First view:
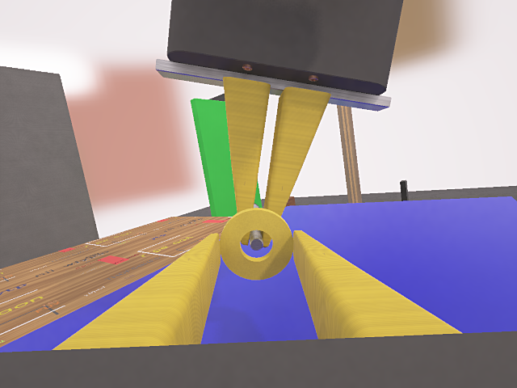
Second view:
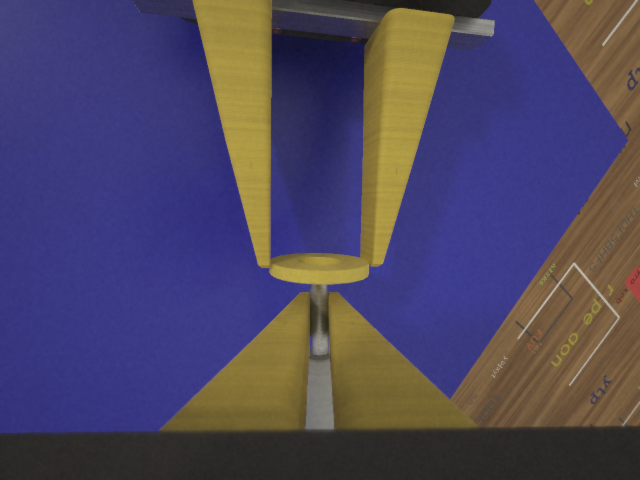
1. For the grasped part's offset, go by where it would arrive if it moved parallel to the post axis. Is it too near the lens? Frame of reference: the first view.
Yes

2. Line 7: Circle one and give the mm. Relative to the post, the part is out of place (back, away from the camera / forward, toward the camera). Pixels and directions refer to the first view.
Forward, toward the camera, 1.6 mm

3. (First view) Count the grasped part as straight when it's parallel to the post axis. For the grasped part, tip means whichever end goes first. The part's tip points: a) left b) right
b
